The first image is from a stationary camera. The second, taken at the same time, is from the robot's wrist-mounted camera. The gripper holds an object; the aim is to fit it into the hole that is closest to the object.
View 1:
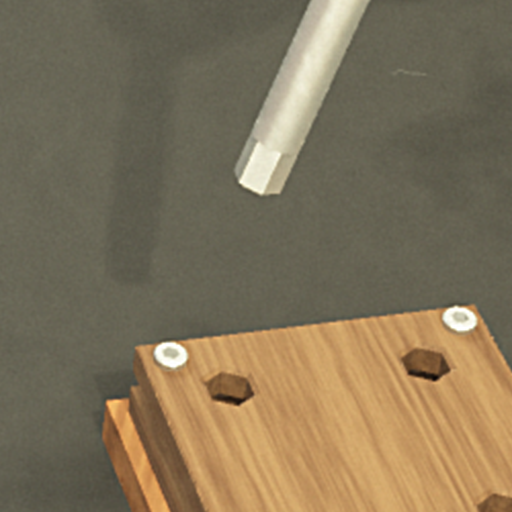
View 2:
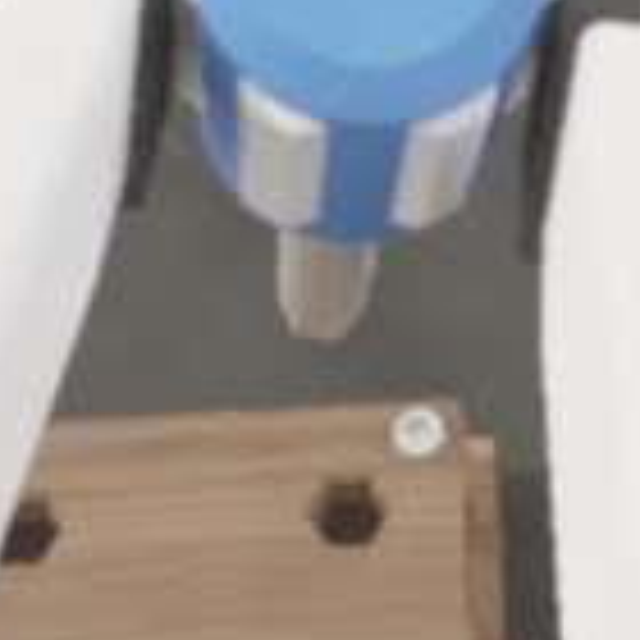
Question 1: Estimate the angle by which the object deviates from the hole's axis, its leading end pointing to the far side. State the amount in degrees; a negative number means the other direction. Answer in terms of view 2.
20
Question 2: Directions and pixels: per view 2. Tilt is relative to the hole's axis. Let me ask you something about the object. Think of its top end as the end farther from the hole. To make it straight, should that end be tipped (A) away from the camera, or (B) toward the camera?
A
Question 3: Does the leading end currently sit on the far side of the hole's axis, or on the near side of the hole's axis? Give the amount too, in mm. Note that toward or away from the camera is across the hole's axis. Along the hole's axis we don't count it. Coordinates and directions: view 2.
Near side, 0.4 mm
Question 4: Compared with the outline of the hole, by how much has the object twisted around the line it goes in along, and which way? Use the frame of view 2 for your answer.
Clockwise, 9°.
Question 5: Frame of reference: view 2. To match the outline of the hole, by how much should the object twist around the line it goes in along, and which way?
Anticlockwise, 9°.
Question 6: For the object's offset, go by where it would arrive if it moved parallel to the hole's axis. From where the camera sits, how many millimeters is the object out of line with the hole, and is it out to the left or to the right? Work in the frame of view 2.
1.3 mm, to the right
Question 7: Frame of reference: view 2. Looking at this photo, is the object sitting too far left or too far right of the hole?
It's sitting too far right.
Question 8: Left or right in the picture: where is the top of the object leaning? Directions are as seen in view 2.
Right
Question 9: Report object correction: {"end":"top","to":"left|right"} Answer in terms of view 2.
{"end":"top","to":"left"}
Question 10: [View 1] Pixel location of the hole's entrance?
(230, 385)
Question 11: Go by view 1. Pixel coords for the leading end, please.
(255, 184)
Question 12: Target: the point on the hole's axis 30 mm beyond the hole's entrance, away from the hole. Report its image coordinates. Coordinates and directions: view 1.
(245, 272)
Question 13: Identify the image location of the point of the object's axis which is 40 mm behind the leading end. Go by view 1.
(337, 5)
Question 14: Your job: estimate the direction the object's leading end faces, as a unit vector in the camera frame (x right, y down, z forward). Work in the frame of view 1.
[-0.30, 0.85, 0.43]
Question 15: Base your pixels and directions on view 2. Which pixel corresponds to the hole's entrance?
(348, 510)
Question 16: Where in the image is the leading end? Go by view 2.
(321, 301)
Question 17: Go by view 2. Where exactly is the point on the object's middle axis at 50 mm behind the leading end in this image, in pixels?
(336, 192)
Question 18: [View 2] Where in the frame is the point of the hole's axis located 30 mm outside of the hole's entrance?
(326, 394)
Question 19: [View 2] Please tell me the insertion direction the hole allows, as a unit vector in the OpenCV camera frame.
[0.06, 0.62, 0.78]
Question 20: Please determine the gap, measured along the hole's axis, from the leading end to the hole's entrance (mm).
51.1 mm
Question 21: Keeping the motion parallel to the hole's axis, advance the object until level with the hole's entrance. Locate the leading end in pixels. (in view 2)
(359, 510)
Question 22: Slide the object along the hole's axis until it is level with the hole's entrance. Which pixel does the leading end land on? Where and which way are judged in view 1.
(228, 381)
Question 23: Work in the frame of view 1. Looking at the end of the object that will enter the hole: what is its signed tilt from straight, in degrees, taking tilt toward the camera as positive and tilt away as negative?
14°
